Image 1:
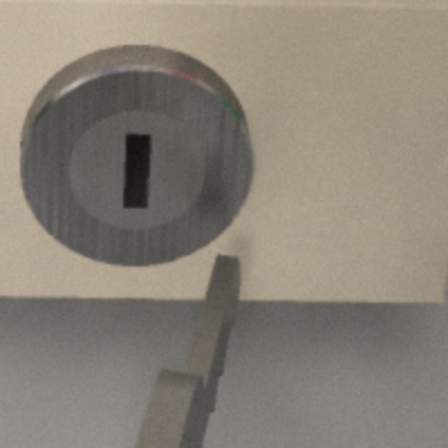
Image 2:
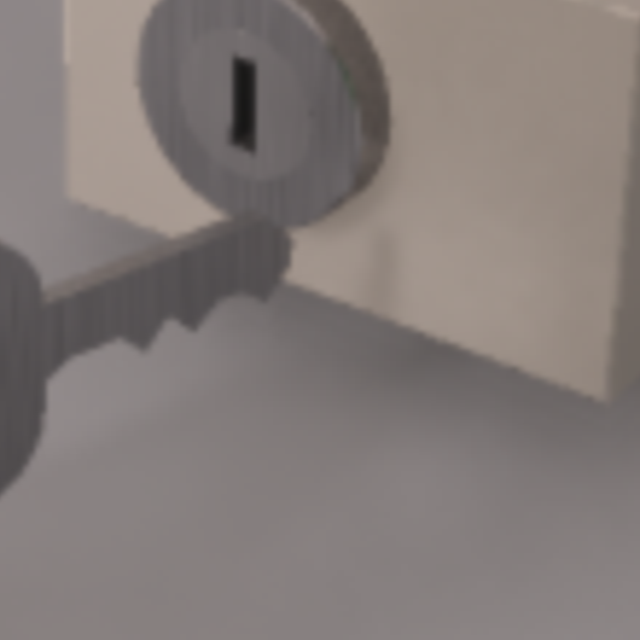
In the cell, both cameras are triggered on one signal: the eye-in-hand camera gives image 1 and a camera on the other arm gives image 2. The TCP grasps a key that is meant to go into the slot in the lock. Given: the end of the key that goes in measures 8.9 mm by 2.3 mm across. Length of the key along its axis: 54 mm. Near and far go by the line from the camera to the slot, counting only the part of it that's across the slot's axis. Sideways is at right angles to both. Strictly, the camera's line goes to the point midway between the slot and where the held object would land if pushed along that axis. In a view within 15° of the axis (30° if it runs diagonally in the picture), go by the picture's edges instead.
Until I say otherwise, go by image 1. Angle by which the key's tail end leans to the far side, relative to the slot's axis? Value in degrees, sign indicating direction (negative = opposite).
-3

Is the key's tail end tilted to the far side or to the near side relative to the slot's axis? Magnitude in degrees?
Near side, 3 degrees

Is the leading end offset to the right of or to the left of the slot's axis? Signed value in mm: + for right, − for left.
8.4

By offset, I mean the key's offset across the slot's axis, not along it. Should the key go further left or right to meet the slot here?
left

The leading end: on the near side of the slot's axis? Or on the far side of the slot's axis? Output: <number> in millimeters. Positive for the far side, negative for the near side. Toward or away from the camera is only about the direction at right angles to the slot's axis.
9.6

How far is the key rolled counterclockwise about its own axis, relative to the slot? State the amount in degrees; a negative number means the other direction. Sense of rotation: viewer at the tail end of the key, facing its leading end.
1

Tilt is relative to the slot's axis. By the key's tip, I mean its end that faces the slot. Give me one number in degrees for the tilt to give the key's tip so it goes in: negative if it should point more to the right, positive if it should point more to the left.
+14°

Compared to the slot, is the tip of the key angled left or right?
Right.
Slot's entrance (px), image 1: (137,171)
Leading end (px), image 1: (230,275)
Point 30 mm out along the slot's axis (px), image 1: (152,347)
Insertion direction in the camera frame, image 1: [0.00, -0.41, 0.91]
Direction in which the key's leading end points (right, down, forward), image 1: [0.25, -0.38, 0.89]
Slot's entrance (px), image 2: (244,104)
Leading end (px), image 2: (284,246)
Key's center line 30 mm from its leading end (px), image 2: (14,353)
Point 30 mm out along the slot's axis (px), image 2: (39,233)
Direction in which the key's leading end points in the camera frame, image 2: [0.83, -0.29, 0.48]
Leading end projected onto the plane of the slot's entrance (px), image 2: (330,214)
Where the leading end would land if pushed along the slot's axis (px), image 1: (223,235)
